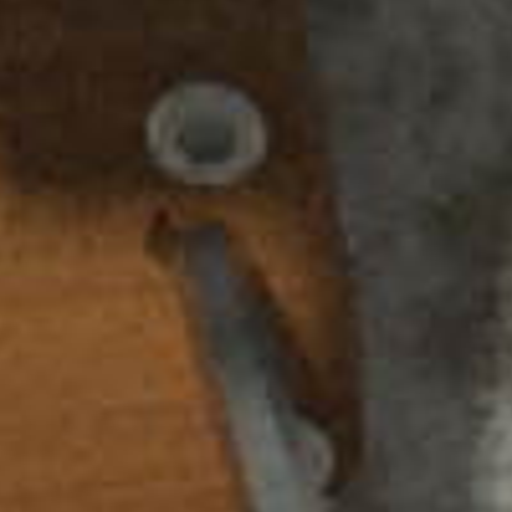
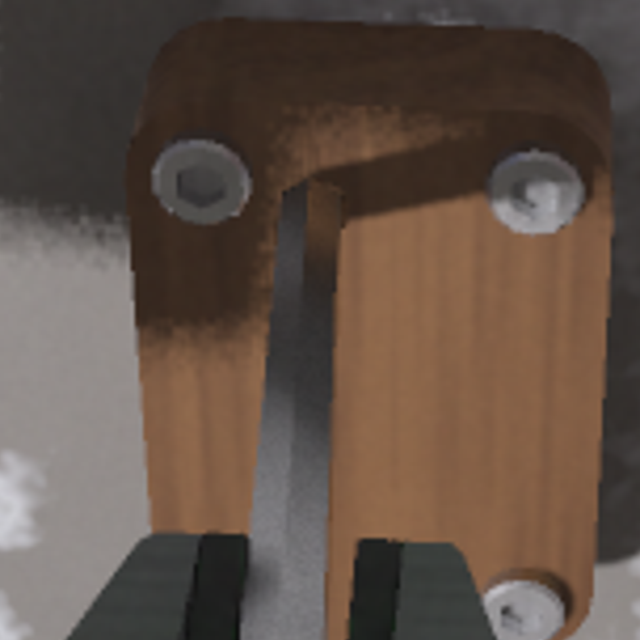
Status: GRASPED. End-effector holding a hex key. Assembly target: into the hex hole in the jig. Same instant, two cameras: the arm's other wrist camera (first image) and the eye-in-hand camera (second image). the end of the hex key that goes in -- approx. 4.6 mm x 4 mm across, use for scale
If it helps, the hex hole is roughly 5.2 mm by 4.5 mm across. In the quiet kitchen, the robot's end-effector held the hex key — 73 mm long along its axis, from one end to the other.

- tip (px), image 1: [204, 252]
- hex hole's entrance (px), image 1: [186, 240]
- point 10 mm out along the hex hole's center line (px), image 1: [180, 332]
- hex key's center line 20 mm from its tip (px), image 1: [263, 453]
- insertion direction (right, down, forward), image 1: [-0.11, -0.67, 0.73]
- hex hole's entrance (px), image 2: [314, 209]
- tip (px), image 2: [311, 207]
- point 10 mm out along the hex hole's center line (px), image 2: [302, 286]
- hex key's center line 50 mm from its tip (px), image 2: [290, 542]
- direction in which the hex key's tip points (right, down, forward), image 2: [-0.08, -0.44, 0.89]
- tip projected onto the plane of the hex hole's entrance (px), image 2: [313, 195]
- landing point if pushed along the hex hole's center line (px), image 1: [205, 238]
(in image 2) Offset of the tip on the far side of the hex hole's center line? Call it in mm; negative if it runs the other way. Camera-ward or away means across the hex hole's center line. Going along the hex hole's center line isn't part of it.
-1.1
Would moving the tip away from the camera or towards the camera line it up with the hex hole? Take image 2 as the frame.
away
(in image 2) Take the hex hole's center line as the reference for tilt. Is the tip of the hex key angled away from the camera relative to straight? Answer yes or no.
yes
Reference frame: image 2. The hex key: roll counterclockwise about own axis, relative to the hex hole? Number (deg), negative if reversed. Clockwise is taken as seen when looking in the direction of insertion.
+3
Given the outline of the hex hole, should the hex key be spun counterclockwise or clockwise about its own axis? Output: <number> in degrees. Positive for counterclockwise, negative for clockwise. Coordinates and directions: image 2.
-3
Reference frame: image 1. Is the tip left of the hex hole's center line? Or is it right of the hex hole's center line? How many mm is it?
right, 1.1 mm
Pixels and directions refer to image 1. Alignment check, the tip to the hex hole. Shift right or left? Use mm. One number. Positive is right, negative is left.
-1.1
